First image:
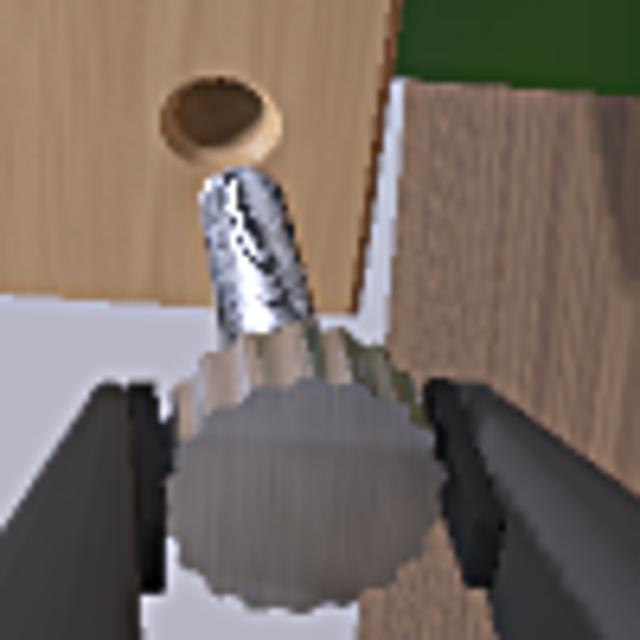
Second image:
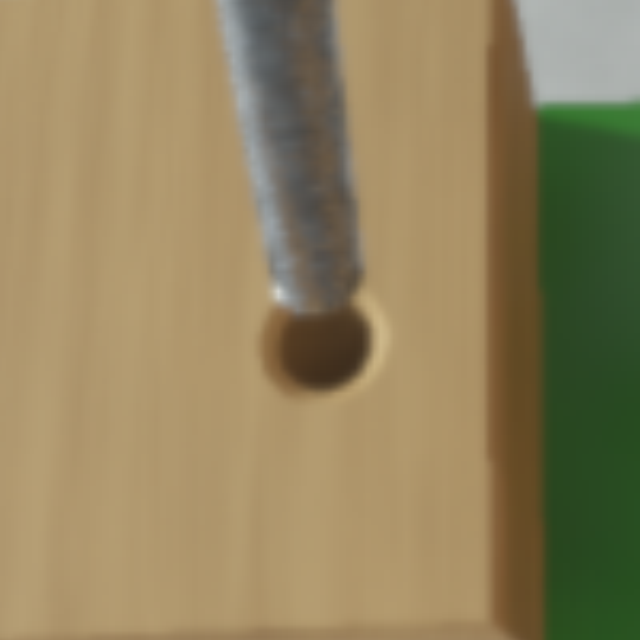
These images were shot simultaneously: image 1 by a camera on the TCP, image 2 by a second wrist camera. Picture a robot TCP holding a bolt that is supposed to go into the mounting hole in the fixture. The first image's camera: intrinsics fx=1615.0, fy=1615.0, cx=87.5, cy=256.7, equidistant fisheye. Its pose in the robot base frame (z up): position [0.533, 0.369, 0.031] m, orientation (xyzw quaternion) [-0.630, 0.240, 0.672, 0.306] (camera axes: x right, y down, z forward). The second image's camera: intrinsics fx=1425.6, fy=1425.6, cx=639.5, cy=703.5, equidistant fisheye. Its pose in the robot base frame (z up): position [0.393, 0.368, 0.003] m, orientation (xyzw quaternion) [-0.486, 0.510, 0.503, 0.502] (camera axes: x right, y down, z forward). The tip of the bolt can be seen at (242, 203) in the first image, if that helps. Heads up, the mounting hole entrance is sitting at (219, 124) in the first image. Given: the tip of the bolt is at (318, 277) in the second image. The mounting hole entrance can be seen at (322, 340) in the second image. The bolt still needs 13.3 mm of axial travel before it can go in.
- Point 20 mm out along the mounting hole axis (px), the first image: (209, 264)
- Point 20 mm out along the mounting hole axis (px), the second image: (266, 273)
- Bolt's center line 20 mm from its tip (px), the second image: (293, 114)
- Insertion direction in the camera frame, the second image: [0.01, 0.02, 1.00]
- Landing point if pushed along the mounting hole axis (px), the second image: (350, 321)
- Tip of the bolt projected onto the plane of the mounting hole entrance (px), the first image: (247, 113)

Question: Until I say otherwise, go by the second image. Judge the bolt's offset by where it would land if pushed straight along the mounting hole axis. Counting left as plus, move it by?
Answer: 2.6 mm

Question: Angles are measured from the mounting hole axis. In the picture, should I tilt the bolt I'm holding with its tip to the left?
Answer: No

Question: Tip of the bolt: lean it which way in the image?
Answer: Right

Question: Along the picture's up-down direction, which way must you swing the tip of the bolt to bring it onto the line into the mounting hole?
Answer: Upward

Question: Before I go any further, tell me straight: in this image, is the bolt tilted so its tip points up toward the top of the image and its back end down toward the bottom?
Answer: No

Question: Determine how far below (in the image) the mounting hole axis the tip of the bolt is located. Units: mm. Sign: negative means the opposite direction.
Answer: -1.7

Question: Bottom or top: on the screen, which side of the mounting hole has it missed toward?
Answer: top

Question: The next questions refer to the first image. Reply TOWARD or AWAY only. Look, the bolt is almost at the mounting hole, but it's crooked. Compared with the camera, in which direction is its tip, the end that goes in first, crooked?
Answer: AWAY

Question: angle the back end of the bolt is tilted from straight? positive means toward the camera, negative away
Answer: +19°
